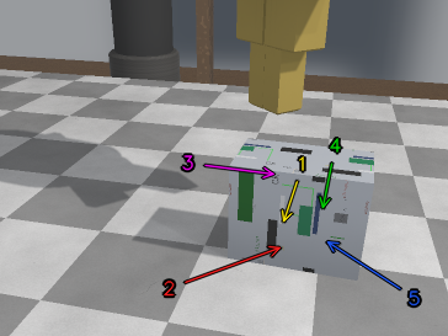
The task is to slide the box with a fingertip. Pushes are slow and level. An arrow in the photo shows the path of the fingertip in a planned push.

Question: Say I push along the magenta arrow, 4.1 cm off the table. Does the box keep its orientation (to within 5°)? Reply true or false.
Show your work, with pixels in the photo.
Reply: The push goes from (204, 165) to (273, 174).
In the photo, it goes mostly right.
The center of mass is at (299, 205). Projected to the push's height, it's at (302, 177).
The push's line passes through the center of mass.
Pushing right, through the center of mass, slides it with almost no turn.
Answer: true
